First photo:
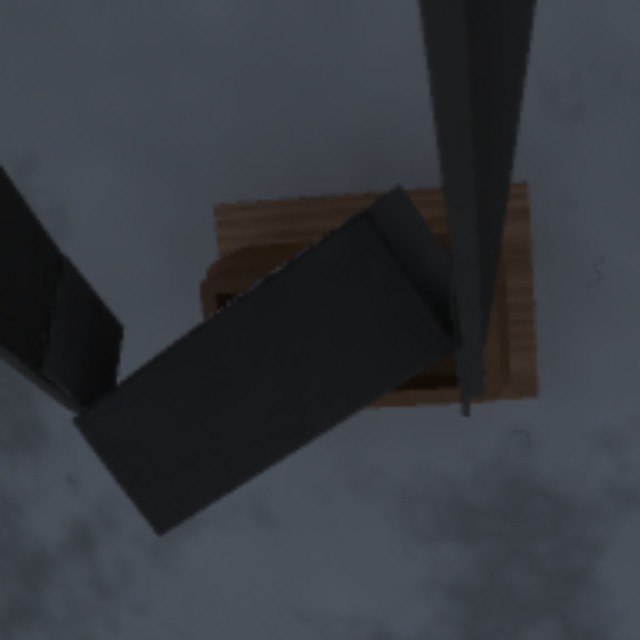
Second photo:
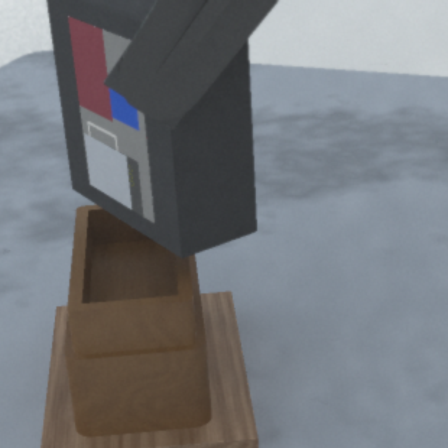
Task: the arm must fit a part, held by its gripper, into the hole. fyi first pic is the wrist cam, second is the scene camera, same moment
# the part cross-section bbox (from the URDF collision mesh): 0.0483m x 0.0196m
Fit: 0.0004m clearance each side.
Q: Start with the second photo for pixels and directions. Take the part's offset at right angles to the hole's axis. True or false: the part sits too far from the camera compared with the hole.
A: True
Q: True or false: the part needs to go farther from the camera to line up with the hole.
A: False
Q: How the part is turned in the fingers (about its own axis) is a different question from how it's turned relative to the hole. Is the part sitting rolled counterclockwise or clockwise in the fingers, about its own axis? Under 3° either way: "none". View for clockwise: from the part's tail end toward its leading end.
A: counterclockwise
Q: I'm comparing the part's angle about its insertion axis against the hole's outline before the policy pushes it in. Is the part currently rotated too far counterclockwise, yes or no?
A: Yes.
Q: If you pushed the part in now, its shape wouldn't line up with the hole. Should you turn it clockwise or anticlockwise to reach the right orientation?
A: Turn it clockwise.
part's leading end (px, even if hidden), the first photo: (318, 308)
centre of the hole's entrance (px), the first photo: (348, 340)
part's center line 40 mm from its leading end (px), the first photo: (267, 368)
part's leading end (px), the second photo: (160, 211)
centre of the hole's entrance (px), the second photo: (129, 249)
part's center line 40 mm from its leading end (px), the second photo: (143, 36)
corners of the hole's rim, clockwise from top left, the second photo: (88, 210), (170, 203), (178, 295), (81, 303)
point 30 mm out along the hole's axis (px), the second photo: (115, 123)
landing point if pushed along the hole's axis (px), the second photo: (162, 239)
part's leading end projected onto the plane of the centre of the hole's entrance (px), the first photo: (325, 300)
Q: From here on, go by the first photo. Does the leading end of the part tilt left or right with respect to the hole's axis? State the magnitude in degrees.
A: left, 1°
